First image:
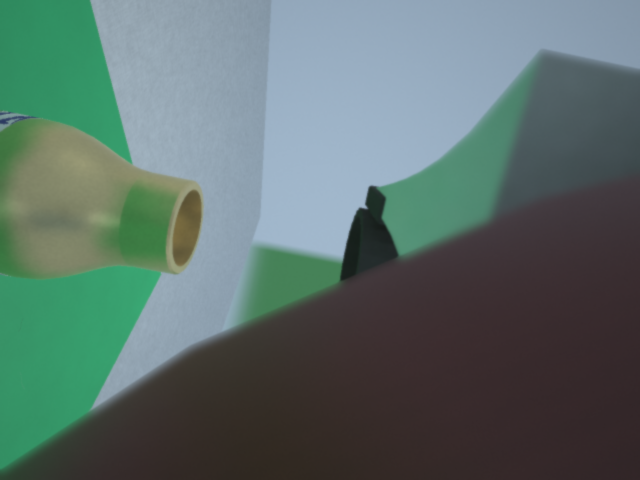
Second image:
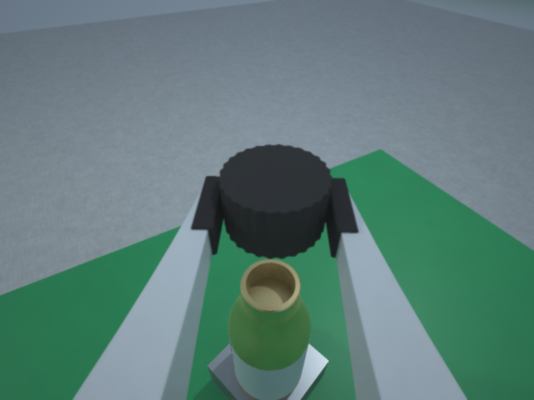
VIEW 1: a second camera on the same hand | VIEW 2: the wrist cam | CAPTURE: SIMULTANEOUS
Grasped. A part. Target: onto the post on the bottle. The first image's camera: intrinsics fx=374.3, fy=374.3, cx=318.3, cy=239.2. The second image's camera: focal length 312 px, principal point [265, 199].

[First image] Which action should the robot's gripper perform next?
Shift the part 2.4 mm up in the image and 5.0 mm away from the camera. Then slide it straight on.
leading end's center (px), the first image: [348, 266]
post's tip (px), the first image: [188, 228]
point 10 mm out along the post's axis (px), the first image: [218, 233]
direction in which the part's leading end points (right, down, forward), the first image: [-0.98, -0.18, -0.05]
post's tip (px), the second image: [270, 283]
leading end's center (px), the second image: [274, 219]
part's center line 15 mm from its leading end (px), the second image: [275, 189]
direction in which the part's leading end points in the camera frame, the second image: [0.00, 0.75, 0.67]
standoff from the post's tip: 54.4 mm
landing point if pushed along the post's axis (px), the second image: [271, 292]
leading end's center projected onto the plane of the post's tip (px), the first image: [181, 234]
